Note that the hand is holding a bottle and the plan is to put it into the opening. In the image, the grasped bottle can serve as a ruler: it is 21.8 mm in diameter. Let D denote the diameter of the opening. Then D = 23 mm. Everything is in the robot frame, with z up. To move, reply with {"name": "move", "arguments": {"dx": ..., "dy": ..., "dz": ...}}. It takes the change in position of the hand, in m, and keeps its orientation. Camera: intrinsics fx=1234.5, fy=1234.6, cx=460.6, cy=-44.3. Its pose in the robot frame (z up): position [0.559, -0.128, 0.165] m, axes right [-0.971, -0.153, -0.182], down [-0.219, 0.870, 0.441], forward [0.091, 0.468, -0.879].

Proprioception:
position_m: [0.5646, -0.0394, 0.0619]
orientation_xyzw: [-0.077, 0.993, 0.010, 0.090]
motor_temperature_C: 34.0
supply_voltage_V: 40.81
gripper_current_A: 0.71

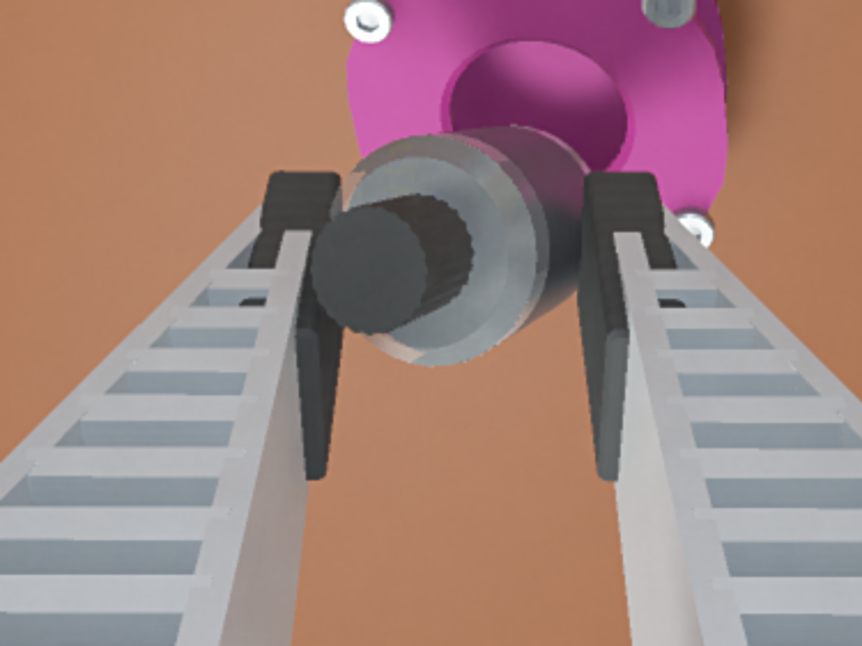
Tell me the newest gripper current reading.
0.71 A

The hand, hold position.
{"name": "move", "arguments": {"dx": 0.0000, "dy": 0.0000, "dz": 0.0000}}
